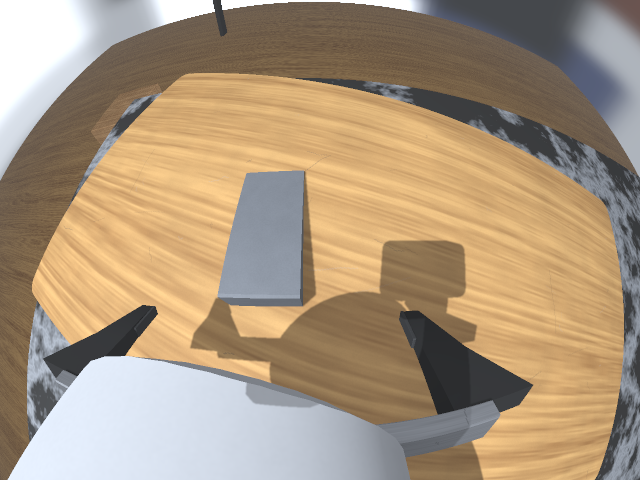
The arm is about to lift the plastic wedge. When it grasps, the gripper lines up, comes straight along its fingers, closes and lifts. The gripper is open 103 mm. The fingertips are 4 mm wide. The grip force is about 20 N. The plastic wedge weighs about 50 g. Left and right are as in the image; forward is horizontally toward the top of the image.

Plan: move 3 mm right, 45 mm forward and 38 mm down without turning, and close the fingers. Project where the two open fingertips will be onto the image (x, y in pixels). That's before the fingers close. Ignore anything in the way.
(208, 249) and (378, 248)

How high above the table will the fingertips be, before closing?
13 mm

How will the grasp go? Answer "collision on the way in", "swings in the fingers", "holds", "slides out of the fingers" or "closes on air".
holds

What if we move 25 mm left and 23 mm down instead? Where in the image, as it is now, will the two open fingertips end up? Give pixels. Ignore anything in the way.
(144, 313) and (333, 324)

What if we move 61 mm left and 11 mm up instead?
(64, 289) and (235, 310)
